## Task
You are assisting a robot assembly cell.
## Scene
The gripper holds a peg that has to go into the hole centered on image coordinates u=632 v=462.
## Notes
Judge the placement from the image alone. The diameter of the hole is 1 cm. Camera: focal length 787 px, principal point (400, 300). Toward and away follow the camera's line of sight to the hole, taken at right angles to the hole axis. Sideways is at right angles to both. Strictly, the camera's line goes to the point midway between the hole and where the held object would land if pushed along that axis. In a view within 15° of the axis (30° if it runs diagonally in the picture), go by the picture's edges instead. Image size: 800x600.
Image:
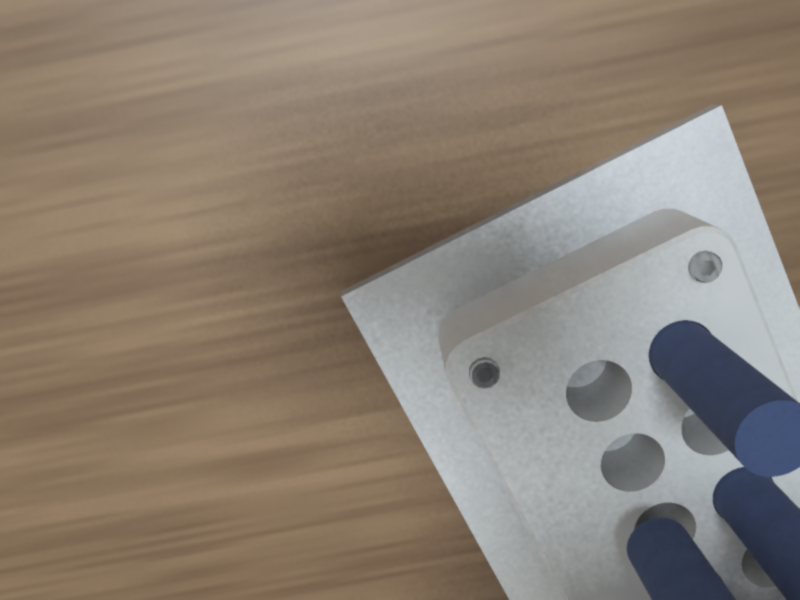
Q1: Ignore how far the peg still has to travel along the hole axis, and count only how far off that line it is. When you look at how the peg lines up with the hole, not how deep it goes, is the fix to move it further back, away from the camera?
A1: No

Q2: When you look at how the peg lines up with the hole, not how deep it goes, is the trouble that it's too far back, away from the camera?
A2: Yes

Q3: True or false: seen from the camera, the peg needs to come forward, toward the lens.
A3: True
